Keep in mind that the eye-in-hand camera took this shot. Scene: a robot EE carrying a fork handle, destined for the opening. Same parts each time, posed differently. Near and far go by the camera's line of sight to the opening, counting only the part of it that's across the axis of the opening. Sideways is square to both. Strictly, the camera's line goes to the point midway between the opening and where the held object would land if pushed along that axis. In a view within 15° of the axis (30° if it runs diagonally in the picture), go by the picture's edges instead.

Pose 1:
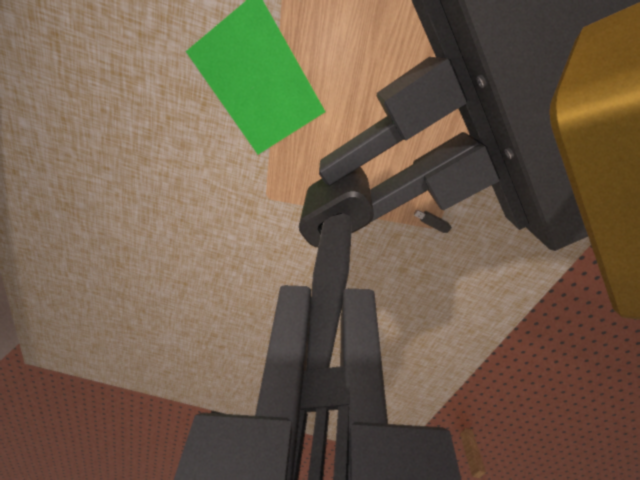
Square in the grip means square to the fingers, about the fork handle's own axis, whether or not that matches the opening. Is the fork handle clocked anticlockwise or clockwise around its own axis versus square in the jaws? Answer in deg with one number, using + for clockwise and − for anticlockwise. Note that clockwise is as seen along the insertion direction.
-22
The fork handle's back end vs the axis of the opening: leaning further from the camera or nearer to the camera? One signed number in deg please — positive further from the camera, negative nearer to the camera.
2
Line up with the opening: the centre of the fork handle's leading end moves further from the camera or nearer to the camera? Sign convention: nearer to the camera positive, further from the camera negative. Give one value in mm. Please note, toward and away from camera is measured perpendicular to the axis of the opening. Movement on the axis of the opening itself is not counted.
-3.9
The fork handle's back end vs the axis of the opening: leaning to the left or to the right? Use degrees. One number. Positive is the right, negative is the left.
-3
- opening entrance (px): (333, 224)

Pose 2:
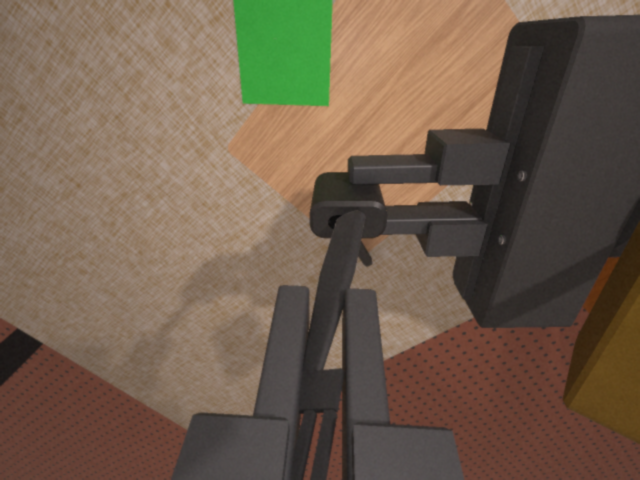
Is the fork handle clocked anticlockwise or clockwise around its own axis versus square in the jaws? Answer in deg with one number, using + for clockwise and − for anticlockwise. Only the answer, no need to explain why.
-29
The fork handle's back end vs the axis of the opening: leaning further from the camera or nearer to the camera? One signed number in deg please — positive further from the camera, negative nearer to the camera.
5
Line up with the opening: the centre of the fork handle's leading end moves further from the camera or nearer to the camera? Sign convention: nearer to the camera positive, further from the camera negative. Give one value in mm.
-4.3
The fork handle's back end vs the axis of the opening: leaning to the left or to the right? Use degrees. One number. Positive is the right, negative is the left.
-10
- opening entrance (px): (345, 222)

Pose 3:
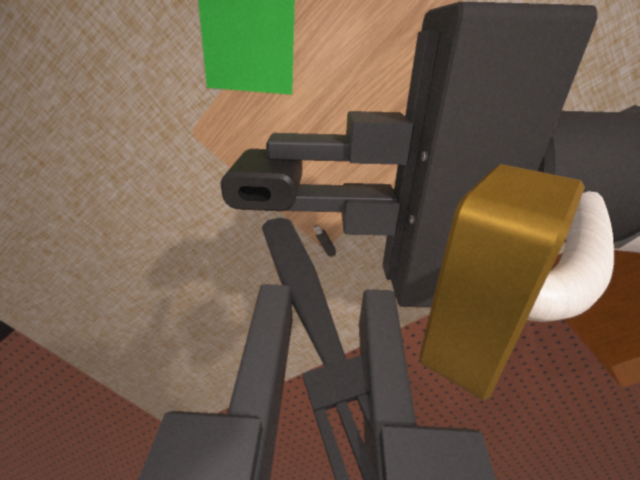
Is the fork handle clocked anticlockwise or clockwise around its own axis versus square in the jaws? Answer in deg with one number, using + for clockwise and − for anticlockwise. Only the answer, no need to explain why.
-3
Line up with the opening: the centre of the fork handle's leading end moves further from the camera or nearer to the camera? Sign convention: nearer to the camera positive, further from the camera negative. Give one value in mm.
1.8
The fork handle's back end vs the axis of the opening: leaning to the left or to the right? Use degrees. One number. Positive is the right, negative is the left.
20
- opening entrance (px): (254, 193)

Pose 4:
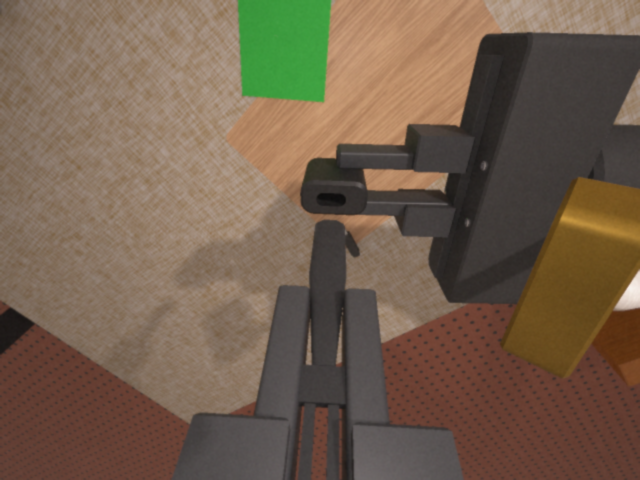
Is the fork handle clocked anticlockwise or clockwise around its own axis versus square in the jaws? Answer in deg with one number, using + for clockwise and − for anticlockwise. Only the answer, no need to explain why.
0
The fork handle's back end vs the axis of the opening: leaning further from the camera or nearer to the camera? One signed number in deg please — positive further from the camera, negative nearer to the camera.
0
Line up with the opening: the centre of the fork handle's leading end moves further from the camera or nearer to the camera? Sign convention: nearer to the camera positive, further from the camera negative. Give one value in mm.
0.0
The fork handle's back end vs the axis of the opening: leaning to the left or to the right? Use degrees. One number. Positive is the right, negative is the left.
0
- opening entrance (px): (331, 199)

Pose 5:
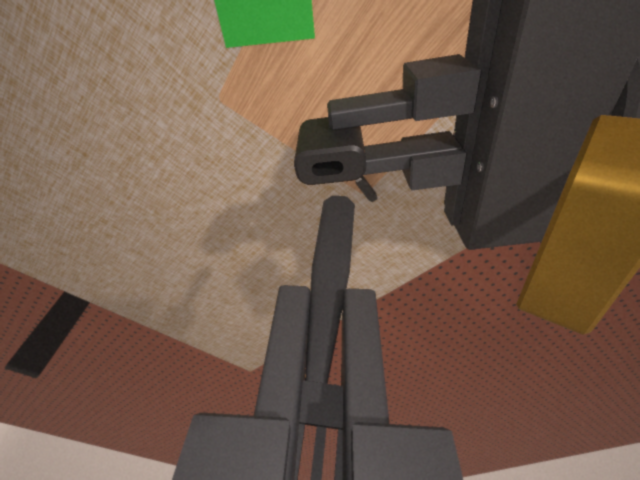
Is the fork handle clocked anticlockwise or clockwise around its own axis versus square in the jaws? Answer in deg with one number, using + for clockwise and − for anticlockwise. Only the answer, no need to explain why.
0
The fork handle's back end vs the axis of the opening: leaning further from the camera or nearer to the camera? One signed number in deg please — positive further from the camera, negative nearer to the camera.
4
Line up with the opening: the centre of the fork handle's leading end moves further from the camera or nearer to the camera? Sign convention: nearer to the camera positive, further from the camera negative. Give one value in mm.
-0.7
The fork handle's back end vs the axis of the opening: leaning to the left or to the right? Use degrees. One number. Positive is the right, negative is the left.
-6
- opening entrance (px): (327, 168)

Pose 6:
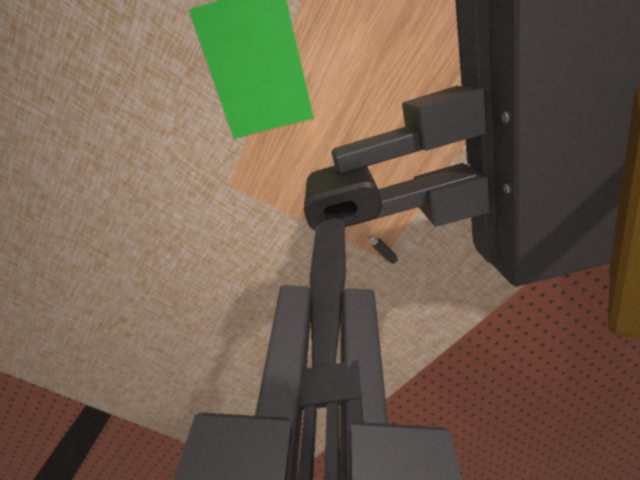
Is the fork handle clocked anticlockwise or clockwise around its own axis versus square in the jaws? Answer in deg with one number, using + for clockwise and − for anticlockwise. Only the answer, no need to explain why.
-19
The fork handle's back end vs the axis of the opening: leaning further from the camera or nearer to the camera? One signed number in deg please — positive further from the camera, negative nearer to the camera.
3
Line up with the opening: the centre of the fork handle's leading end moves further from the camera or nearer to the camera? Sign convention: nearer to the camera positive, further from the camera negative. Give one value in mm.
4.9
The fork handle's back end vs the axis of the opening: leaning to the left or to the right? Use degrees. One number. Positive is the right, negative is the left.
-3
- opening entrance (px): (340, 210)
